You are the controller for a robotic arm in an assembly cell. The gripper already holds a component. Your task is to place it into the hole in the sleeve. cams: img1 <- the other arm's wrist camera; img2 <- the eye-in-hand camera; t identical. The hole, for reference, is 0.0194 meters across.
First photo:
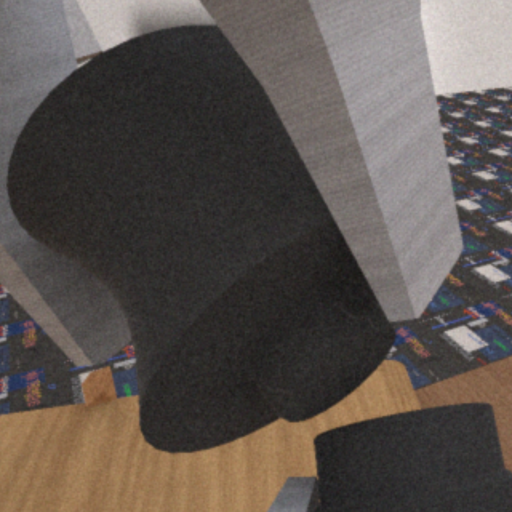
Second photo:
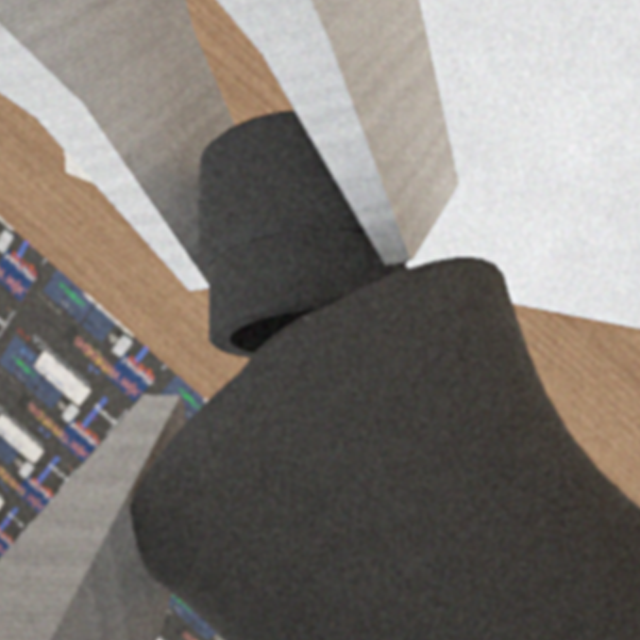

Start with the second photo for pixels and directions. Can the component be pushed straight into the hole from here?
Not yet. Swing the component's rear end 28.0° left and 13.6° to the far side, pivoting on its tip. Shift the component 1.3 mm right and 11.9 mm to the far side. Then push it straight in.
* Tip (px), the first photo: [342, 374]
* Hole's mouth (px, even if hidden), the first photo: [404, 421]
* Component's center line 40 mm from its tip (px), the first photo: [185, 170]
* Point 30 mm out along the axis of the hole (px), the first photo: [372, 216]
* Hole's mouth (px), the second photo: [312, 333]
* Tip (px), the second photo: [301, 359]
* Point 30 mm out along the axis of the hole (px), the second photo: [323, 626]
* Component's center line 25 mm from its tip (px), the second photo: [439, 572]
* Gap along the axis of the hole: 5.9 mm
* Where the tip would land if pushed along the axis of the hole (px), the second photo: [299, 304]
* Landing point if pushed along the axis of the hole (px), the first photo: [348, 423]
